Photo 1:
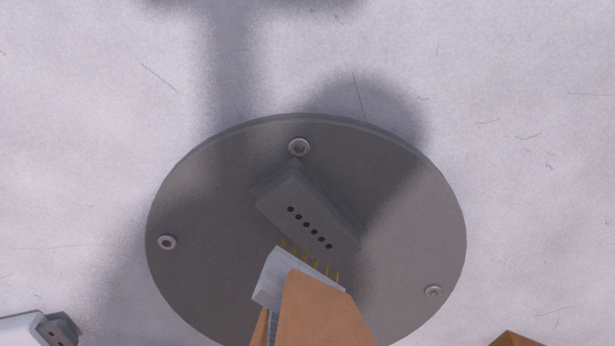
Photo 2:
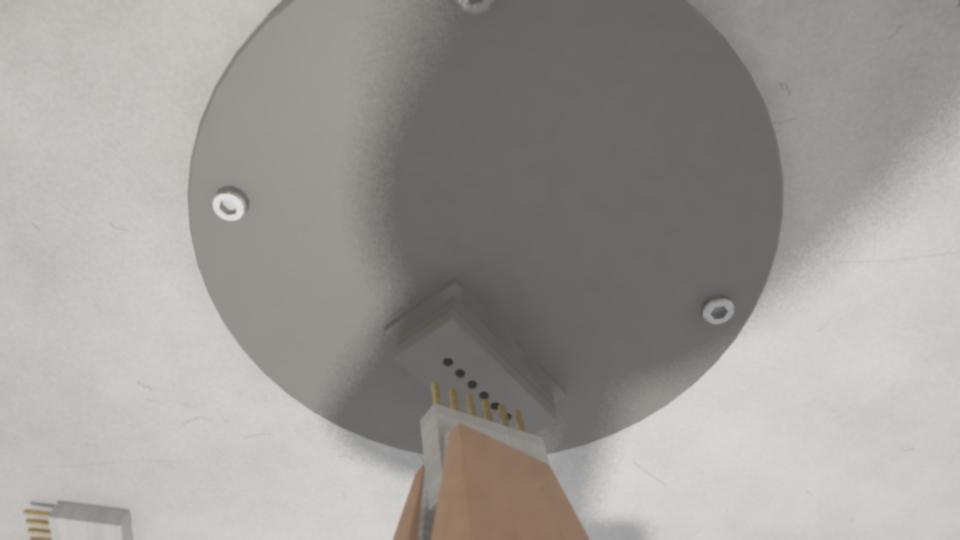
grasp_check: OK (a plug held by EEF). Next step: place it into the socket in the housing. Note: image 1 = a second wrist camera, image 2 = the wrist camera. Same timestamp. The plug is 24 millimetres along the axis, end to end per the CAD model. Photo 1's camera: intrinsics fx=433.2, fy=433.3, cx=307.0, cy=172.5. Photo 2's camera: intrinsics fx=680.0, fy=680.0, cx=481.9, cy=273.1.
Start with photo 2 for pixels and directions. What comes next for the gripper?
Tilt the plug's back end 9° left and 6° closer to the camera, pivoting on its leading end. Turn it 18° clockwise, as seen from its back end. Shift the plug 4.3 mm farther from the camera. Then slide it straight in.
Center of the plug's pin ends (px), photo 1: [310, 257]
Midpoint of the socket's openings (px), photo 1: [310, 228]
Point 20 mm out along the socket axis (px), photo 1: [310, 280]
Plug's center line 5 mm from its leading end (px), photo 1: [307, 268]
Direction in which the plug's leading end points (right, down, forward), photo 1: [0.15, -0.43, 0.89]
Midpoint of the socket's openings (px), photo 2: [478, 390]
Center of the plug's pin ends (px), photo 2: [477, 398]
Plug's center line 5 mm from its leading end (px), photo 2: [481, 421]
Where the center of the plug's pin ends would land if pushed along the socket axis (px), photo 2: [477, 373]
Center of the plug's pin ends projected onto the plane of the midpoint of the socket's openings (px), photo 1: [310, 240]
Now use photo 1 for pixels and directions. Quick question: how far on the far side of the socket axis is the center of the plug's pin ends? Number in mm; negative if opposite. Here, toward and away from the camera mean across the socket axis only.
4.3
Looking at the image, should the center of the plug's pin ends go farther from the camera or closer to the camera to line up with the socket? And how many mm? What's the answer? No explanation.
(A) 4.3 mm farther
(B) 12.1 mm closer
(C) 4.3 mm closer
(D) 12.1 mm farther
C
